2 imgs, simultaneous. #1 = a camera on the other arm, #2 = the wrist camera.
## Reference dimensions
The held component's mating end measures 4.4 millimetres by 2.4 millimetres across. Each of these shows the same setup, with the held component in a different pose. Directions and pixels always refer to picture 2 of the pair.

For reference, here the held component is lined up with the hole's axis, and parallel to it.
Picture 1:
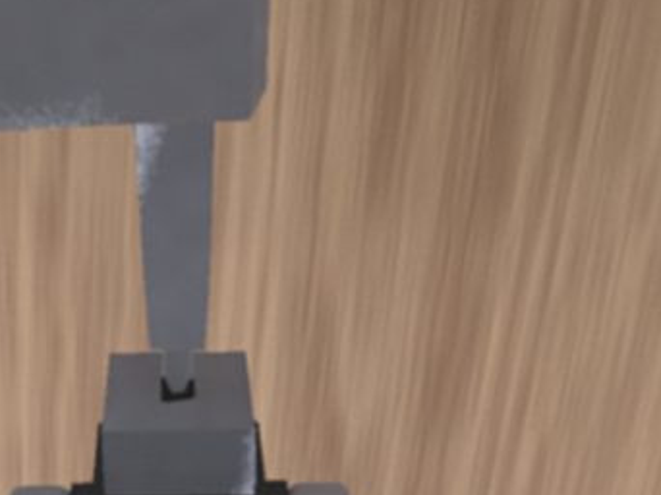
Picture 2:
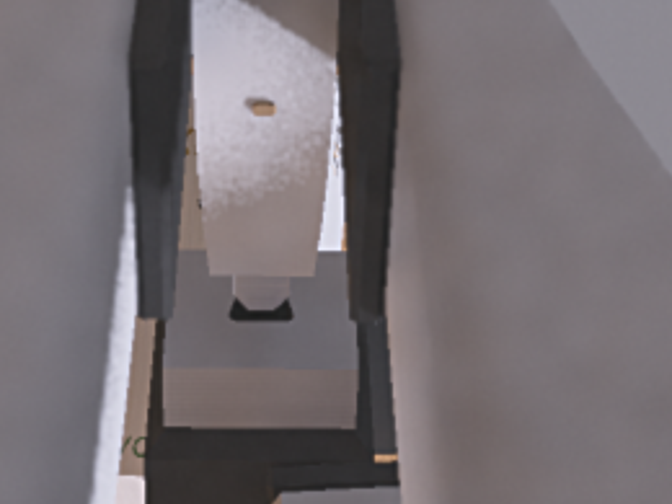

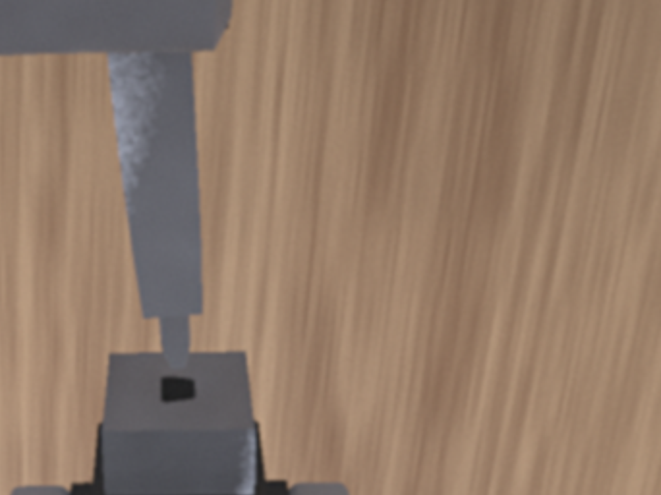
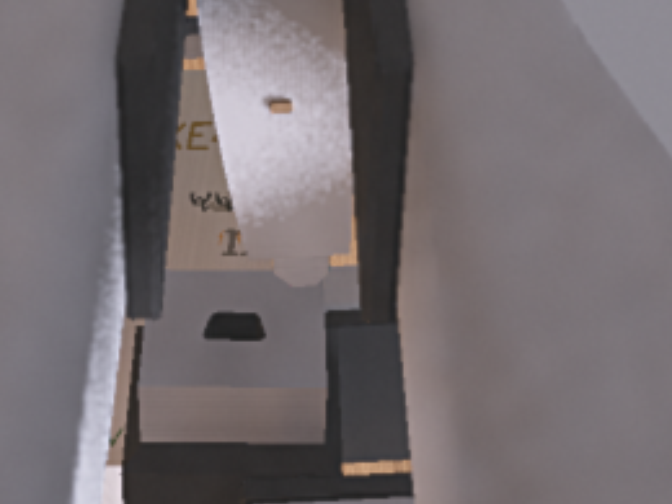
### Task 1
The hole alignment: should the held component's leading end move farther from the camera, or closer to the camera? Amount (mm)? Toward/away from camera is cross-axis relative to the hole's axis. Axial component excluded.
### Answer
Closer, 0.1 mm

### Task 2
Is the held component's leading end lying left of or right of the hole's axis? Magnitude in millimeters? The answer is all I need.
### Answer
Right, 5.5 mm

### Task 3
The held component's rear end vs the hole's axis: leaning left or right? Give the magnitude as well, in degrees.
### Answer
Left, 6 deg

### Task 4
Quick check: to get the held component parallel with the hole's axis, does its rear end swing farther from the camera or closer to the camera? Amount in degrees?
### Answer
Farther, 4 deg
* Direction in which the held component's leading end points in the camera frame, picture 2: [0.08, 0.82, 0.57]

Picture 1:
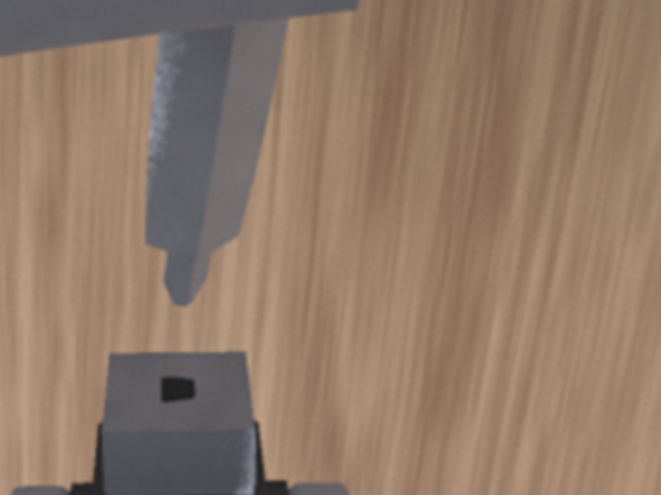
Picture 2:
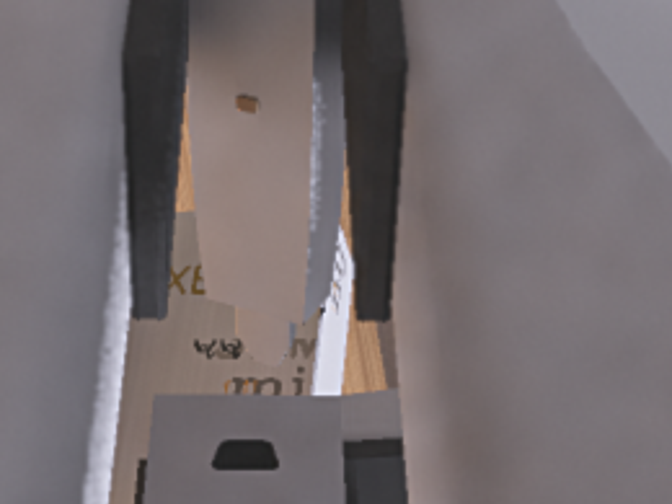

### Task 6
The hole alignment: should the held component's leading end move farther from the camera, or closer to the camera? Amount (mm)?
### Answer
Closer, 0.5 mm

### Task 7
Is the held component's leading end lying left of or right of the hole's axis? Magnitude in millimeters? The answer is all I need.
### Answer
Right, 1.7 mm

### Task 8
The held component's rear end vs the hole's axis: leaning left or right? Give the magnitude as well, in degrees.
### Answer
Left, 1 deg

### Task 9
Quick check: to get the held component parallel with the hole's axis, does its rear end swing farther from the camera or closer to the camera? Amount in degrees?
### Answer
Closer, 9 deg
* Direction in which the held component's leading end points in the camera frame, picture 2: [0.00, 0.96, 0.28]

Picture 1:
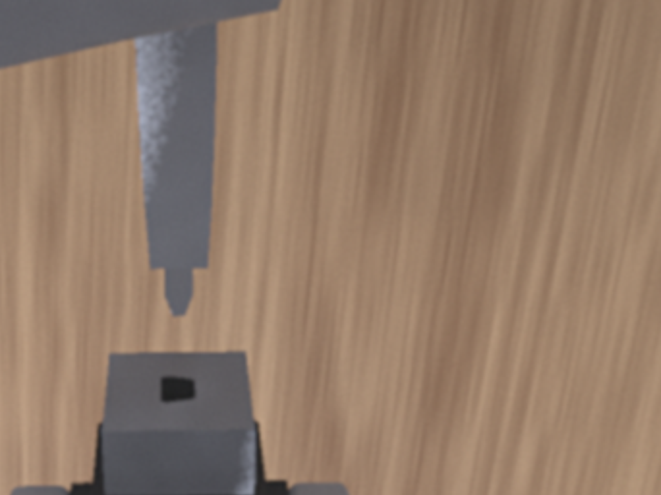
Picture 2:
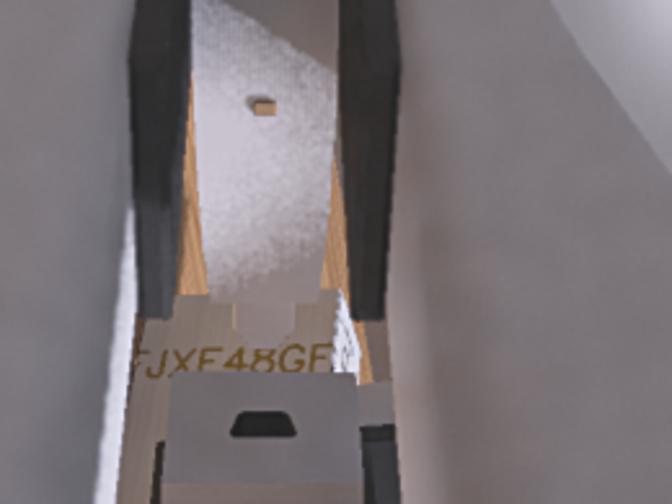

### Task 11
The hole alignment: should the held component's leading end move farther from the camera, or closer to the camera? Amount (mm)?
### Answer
Closer, 0.2 mm

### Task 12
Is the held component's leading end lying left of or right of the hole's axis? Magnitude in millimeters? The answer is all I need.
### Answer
0.0 mm

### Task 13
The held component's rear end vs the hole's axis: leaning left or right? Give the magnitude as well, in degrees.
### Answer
0 deg

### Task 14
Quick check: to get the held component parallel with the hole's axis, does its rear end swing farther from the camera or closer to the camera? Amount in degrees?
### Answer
0 deg
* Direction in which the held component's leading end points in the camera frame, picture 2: [-0.01, 0.94, 0.35]

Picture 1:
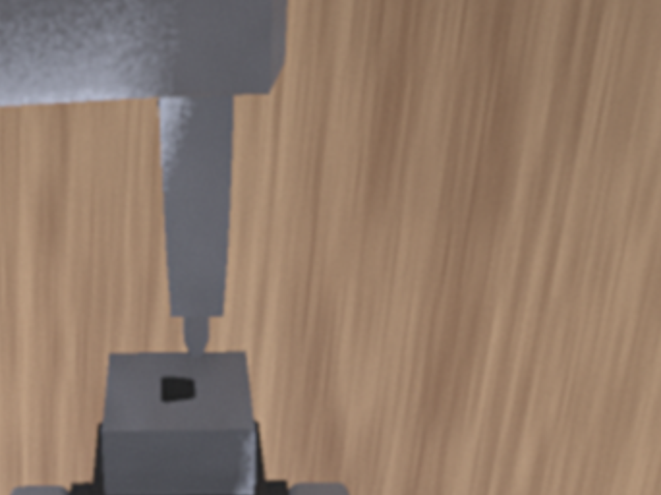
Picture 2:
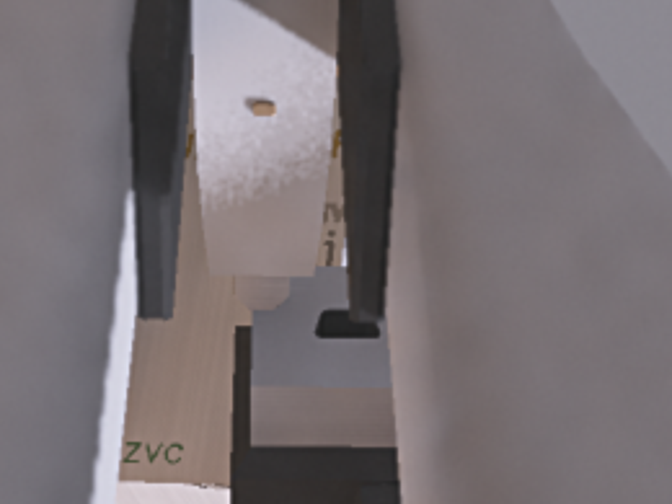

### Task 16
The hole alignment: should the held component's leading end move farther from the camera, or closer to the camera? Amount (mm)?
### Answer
Closer, 1.5 mm

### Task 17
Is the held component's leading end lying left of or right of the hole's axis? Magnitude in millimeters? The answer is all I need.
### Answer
Left, 6.6 mm

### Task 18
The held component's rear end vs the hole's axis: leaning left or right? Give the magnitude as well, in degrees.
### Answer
0 deg

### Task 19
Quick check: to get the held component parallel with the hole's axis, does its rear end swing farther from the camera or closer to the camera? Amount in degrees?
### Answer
0 deg
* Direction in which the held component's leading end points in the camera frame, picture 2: [-0.02, 0.87, 0.50]
